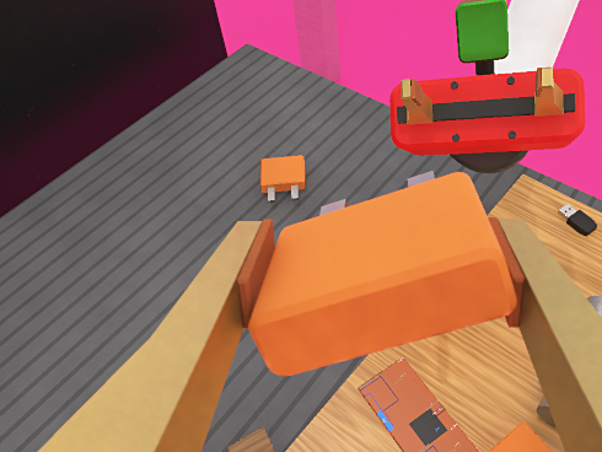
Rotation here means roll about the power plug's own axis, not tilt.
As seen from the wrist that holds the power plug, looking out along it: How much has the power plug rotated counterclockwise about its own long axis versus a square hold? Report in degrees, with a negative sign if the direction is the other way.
19

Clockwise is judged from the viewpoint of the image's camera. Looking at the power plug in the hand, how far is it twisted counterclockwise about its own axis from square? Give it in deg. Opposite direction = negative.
19
